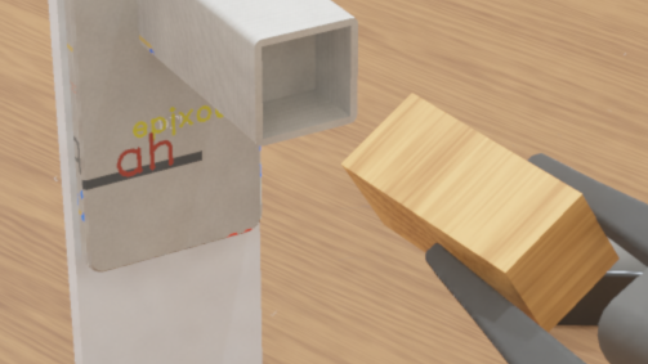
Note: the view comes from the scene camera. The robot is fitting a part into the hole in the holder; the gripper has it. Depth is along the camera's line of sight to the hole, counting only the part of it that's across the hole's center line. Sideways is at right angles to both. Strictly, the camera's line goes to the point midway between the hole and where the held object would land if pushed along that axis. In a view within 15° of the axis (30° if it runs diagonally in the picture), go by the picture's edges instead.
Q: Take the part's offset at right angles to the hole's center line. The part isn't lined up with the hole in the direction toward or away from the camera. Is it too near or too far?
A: Too far
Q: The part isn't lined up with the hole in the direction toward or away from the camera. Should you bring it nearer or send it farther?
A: Nearer
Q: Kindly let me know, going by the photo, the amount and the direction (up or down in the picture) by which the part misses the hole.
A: Down, 0.9 mm
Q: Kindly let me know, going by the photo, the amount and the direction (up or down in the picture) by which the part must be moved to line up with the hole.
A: Up, 0.9 mm
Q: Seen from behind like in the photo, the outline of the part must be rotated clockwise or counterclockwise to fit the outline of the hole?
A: clockwise
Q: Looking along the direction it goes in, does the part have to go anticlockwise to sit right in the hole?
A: No
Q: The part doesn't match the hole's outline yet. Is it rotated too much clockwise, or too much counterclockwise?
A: It's rotated too much counterclockwise.
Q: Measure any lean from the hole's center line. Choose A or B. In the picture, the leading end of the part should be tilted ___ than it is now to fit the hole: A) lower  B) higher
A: B
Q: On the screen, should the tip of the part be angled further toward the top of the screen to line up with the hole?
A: Yes
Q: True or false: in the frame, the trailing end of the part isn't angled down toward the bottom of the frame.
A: True
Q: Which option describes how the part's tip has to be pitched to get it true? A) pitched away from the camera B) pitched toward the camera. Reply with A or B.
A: A
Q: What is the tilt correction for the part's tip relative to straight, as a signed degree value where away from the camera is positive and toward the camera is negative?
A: +4°
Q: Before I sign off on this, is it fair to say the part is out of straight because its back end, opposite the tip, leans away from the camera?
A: Yes
